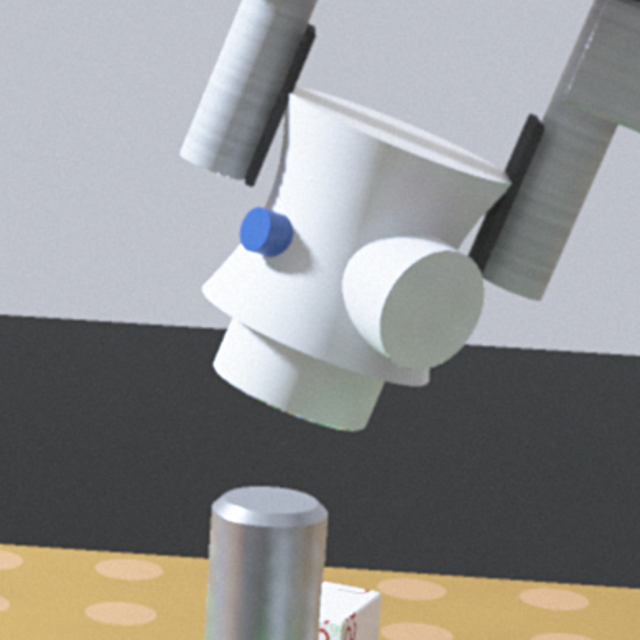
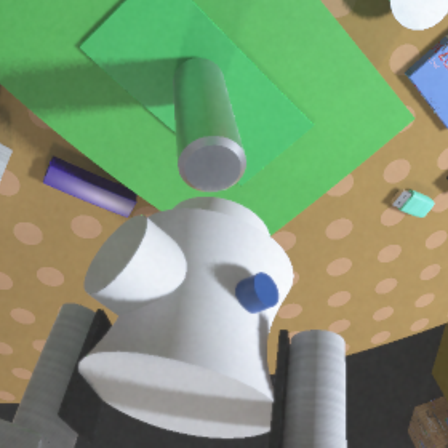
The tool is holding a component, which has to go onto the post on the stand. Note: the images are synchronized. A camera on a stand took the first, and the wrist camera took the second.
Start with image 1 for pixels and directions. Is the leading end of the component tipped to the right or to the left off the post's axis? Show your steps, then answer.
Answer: Leading end at [289, 395]
50 mm back along its center line: [391, 155]
If it were straight, that would be at [306, 137]
The difference has a component of 85.6 px to the right
At about 5.35 px/mm, that's 85.6 / 5.35 = 16.0 mm
Its back end leans asin(16.0 / 50) = 19° that way, so its leading end points to the left
Answer: Left
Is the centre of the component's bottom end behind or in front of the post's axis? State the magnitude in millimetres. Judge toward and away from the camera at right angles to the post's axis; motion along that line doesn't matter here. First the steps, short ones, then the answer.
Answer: Image 1: leading end at [289, 395], post at [270, 500]
Image 2: leading end at [217, 234], post at [213, 169]
Let g be the gap along the axis, d the offset away from image 1's camera, and s the offset to the right in image 1
s ≈ 2.2 mm
In image 1 it looks 20.1 mm out along the axis: 0.96 g + 0.27 d = 20.1
In image 2 it looks 19.4 mm out along the axis: 0.59 g + 0.81 d - 0.01 s = 19.4
Solving: g = 17.9 mm, d = 11.0 mm
Answer: 11.0 mm behind
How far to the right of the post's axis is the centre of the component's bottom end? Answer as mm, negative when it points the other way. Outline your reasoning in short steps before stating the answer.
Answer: Leading end at [289, 395], post at [270, 500]
Gap along the axis ≈ 17.7 mm
Pushed straight on, it lands at [283, 485]
Its miss has a component of 11.6 px to the right
Scale that way ≈ 5.26 px/mm
Offset = 11.6 / 5.26 = 2.2 mm
Answer: +2.2
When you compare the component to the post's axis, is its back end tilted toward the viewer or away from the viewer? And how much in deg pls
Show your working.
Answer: If it were straight, the component would be seen about 76° from end-on
It's seen about 79° from end-on
Its back end leans 79 - 76 = 3° away from the viewer, so its leading end points toward the viewer
Answer: 3° away
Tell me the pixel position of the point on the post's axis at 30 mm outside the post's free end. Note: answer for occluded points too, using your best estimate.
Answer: [280, 345]
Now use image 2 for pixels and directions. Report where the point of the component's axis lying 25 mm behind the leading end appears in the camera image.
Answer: [200, 302]
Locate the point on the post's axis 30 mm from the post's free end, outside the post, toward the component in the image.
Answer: [226, 235]
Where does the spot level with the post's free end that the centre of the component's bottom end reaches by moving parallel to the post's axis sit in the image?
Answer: [211, 197]
